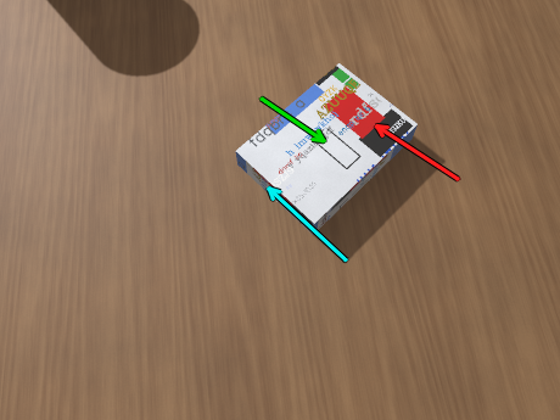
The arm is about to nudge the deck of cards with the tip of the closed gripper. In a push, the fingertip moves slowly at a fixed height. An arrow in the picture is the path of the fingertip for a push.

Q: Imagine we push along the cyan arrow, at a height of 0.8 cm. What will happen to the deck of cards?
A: It slides, and turns clockwise by about 40° (seen from above).
